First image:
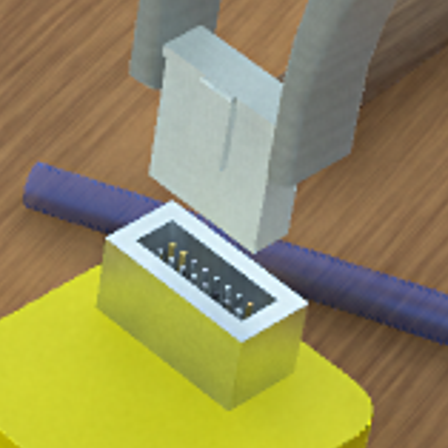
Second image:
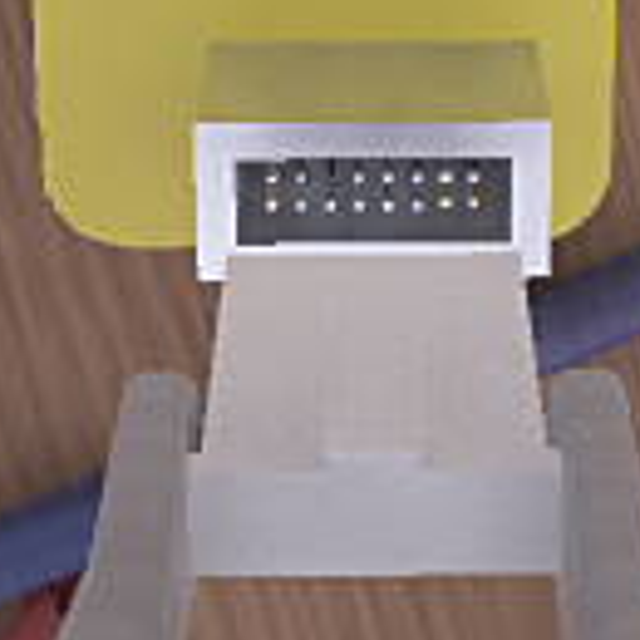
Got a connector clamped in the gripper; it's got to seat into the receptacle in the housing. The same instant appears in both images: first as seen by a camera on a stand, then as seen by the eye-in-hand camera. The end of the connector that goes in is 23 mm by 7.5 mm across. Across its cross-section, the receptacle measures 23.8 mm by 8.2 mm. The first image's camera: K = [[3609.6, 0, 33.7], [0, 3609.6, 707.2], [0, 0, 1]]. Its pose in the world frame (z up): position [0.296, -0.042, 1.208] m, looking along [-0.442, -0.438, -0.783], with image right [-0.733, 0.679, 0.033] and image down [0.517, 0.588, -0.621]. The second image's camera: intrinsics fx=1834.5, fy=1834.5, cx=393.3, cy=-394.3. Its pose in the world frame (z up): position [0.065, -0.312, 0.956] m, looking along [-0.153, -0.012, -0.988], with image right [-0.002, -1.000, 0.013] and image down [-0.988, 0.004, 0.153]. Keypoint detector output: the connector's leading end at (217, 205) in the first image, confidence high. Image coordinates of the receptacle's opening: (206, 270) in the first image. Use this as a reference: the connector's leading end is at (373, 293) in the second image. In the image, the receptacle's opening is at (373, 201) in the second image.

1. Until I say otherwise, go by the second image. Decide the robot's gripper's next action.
It's lined up and straight, so slide it straight in.
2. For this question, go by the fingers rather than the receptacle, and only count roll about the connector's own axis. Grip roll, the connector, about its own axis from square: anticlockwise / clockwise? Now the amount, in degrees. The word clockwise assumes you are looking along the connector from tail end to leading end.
0°
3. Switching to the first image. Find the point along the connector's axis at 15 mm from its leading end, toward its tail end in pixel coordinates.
(230, 129)
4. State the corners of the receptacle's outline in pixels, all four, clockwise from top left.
(135, 240), (172, 219), (278, 300), (241, 321)
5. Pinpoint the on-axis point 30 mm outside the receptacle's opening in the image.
(232, 120)
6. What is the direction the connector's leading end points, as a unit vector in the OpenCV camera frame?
[-0.09, 0.66, 0.74]
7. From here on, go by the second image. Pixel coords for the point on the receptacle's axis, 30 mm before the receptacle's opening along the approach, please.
(374, 437)
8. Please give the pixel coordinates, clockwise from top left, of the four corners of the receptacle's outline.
(234, 159), (512, 157), (510, 242), (236, 245)
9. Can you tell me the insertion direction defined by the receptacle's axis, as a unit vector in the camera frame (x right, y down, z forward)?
[-0.01, -0.24, 0.97]
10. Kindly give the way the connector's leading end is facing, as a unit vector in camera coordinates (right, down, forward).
[-0.01, -0.24, 0.97]
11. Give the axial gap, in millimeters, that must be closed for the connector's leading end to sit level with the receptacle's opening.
13 mm
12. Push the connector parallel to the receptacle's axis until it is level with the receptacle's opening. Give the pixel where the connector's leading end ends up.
(373, 201)
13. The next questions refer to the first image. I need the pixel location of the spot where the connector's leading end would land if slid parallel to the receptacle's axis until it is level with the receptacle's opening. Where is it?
(206, 270)
